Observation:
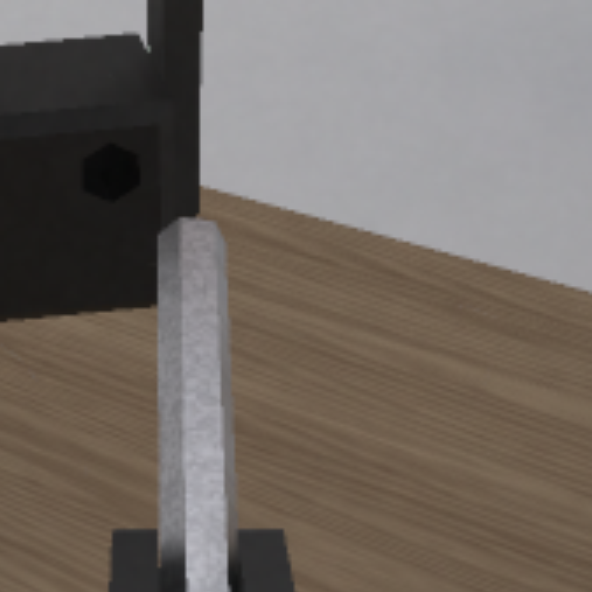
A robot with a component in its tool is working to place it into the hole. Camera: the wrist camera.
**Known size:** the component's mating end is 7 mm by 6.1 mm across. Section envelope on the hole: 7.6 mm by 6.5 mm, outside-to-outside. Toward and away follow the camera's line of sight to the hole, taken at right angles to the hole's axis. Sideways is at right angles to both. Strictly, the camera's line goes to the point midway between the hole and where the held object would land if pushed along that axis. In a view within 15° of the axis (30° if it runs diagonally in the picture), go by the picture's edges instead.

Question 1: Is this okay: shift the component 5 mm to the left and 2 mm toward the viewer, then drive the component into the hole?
Not yet. Swing the component's tail end 17° to the right and 18° toward the viewer, pivoting on its leading end. Turn it 21° clockwise, as seen from its tail end. Then make that move, and guide it straight in.
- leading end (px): (191,235)
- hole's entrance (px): (110,172)
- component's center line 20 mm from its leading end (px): (195,396)
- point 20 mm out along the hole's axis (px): (141,252)
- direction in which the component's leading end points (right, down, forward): [0.07, -0.74, 0.67]
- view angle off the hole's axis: 25°
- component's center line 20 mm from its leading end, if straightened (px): (236,332)
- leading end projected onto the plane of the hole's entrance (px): (162,172)
